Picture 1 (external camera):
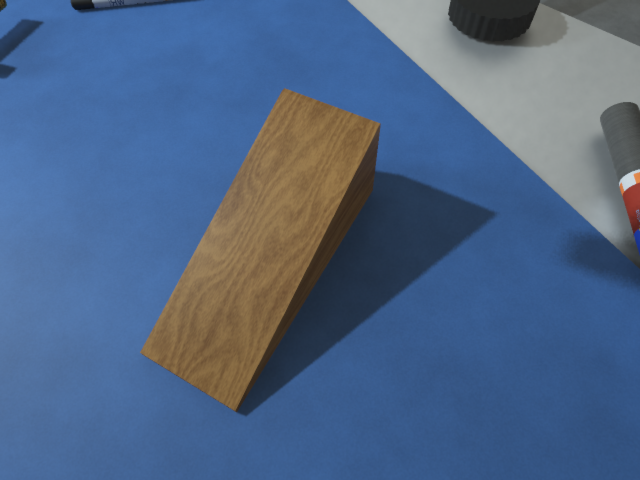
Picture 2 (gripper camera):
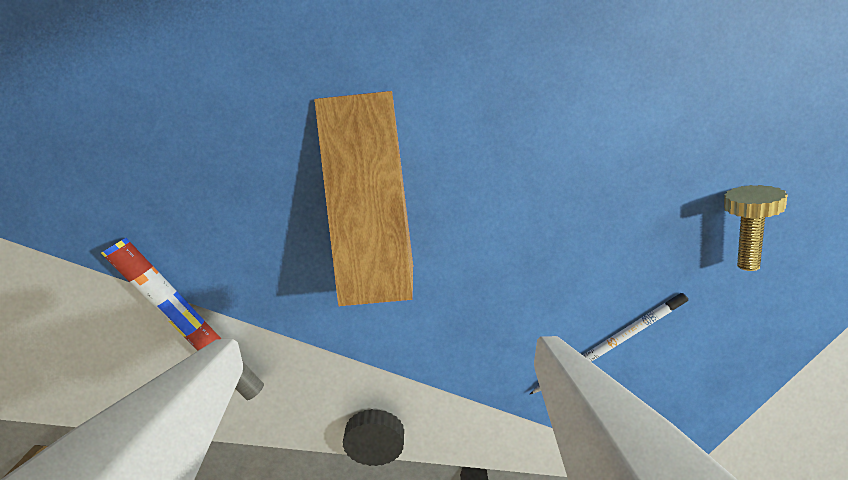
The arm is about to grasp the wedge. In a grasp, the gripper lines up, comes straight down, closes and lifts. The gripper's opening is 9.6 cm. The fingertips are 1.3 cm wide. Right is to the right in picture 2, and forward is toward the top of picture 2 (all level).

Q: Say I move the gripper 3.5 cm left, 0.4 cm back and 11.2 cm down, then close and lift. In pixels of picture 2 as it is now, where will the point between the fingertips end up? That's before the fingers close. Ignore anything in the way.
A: (341, 230)

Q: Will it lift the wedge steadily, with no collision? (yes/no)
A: yes

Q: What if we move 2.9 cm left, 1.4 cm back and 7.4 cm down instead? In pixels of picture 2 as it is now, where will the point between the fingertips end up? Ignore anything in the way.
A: (343, 277)

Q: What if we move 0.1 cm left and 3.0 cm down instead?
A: (391, 301)

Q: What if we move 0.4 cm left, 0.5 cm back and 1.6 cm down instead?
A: (380, 334)

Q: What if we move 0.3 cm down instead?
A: (389, 346)
